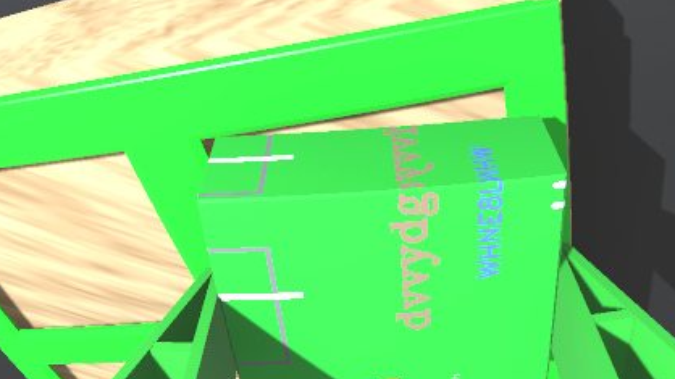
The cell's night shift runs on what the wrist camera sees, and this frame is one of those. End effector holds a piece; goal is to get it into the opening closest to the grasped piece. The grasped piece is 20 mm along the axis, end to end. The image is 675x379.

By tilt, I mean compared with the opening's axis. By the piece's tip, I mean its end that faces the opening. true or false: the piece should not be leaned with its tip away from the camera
true
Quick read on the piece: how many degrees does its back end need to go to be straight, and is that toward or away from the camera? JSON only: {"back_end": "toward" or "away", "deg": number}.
{"back_end": "away", "deg": 11.4}
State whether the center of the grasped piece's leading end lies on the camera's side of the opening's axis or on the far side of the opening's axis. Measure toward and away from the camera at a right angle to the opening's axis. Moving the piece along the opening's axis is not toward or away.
camera's side
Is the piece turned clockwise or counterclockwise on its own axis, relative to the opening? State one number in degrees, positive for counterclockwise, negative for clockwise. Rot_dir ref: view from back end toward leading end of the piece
-7.8
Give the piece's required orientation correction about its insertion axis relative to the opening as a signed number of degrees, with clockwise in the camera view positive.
-7.8°
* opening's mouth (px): (378, 222)
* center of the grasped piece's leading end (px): (386, 253)
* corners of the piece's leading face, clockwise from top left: (216, 135), (539, 113), (525, 341), (261, 360)
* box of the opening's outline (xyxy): [199, 90, 524, 317]
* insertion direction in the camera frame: [-0.04, -0.51, 0.86]
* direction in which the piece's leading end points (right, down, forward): [-0.03, -0.33, 0.94]
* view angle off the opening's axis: 47.8 degrees
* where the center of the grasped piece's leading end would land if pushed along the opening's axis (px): (383, 206)
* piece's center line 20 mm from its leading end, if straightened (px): (393, 340)
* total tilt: 11.4 degrees
